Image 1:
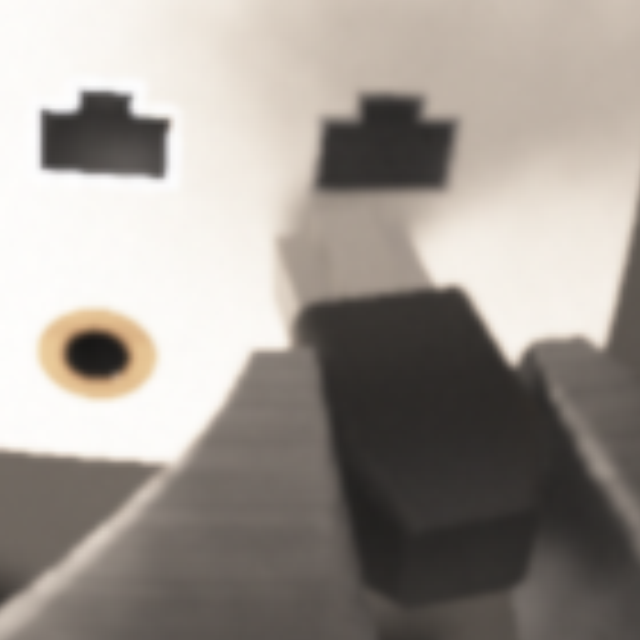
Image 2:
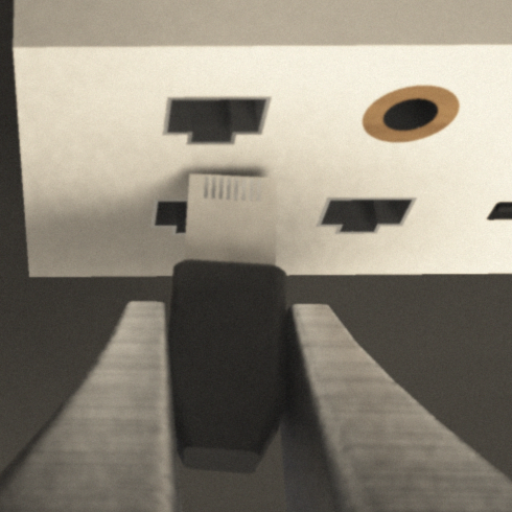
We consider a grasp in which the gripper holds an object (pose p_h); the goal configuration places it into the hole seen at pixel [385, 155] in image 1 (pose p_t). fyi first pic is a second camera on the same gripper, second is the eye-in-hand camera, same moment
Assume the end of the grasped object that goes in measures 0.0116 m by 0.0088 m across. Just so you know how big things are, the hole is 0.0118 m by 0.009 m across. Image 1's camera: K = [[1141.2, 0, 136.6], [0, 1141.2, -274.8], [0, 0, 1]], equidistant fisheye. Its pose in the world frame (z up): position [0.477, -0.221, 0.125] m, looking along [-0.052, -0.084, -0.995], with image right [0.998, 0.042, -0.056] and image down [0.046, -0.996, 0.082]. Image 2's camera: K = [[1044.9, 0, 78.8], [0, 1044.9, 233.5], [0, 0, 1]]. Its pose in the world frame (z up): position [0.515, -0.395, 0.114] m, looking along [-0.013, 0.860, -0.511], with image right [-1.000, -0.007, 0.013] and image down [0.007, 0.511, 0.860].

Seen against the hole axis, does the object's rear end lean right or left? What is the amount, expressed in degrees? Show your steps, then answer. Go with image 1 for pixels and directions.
Tip at (335, 258)
30 mm back along its center line: (430, 475)
If it were straight, that would be at (378, 478)
The difference has a component of 51.3 px right
At about 15.02 px/mm, that's 51.3 / 15.02 = 3.4 mm
Its rear end leans asin(3.4 / 30) = 7° that way, so its tip points left
Final answer: Right, 7 degrees

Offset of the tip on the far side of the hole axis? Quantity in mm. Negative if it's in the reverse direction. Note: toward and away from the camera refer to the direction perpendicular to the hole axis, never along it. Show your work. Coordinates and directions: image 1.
Image 1: tip at (335, 258), hole at (385, 155)
Image 2: tip at (231, 188), hole at (196, 213)
Let g be the gap along the axis, d the offset away from image 1's camera, and s the offset to the right in image 1
s ≈ -6.5 mm
In image 1 it looks 7.6 mm out along the axis: 0.47 g + 0.88 d + 0.06 s = 7.6
In image 2 it looks -3.0 mm out along the axis: 0.85 g - 0.51 d + 0.09 s = -3.0
Solving: g = 2.0 mm, d = 8.0 mm
Final answer: 8.0

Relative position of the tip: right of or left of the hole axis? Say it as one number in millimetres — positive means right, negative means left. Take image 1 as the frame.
-6.5

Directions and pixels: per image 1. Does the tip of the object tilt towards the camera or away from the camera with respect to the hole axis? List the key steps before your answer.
Tip at (335, 258)
30 mm back along its center line: (430, 475)
If it were straight, that would be at (378, 478)
The difference has a component of 12.4 px away from the camera
At about 10.03 px/mm, that's 12.4 / 10.03 = 1.2 mm
Its rear end leans asin(1.2 / 30) = 2° that way, so its tip points towards the camera
Final answer: Towards

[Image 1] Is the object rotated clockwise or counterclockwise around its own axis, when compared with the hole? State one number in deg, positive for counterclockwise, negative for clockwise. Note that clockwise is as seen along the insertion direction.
4
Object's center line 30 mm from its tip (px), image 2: (223, 392)
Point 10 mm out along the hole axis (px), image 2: (201, 273)
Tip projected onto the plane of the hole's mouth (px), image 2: (230, 176)
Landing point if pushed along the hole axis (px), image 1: (333, 247)
